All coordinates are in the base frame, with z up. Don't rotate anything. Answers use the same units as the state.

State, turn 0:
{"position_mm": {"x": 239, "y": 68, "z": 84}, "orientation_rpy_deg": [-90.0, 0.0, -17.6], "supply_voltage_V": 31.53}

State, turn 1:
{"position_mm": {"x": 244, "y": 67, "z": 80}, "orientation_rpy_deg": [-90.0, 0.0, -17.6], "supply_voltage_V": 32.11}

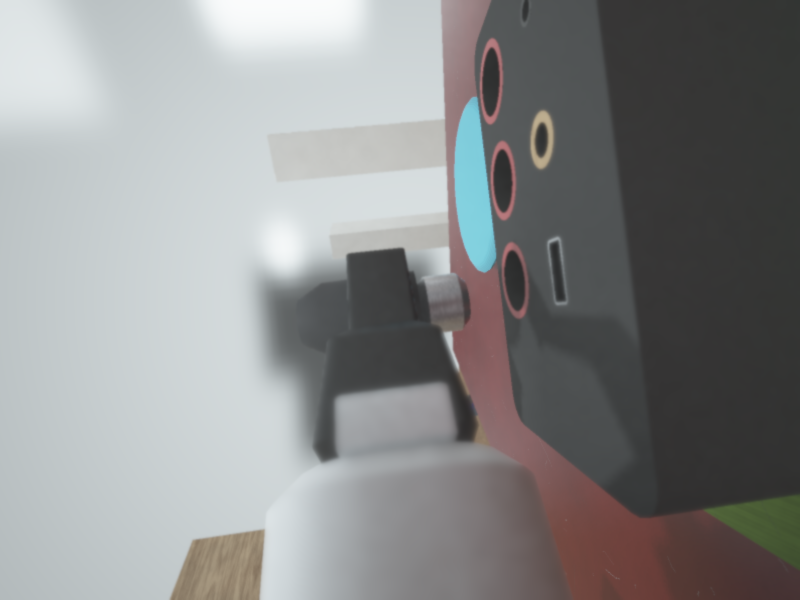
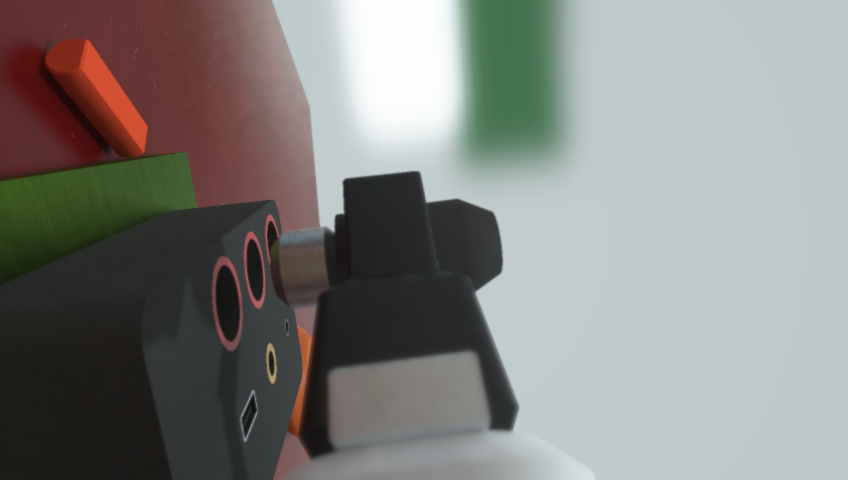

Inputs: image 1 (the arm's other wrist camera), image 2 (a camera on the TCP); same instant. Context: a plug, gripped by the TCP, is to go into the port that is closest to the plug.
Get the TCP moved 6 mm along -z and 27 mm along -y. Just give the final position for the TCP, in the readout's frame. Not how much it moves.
{"x": 244, "y": 40, "z": 74}

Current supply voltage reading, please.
32.11 V

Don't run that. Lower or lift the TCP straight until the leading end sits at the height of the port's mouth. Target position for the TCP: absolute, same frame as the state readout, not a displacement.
{"x": 244, "y": 67, "z": 68}
